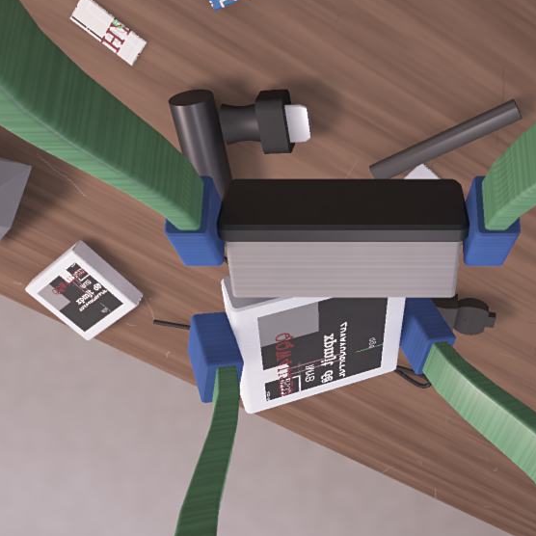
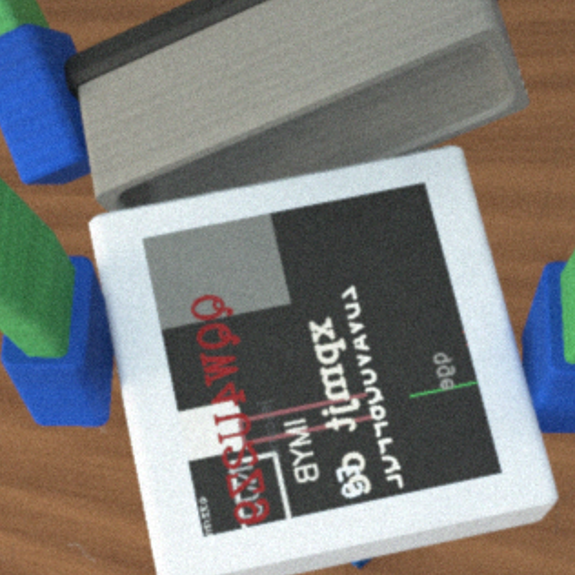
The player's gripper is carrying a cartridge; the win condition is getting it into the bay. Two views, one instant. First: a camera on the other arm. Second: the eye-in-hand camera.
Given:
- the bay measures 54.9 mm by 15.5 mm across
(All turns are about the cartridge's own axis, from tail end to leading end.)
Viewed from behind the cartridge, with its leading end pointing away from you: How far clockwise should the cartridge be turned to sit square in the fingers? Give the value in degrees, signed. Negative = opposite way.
-2
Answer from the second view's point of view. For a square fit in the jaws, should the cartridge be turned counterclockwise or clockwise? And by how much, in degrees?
counterclockwise, 2 degrees
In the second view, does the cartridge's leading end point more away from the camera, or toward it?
away
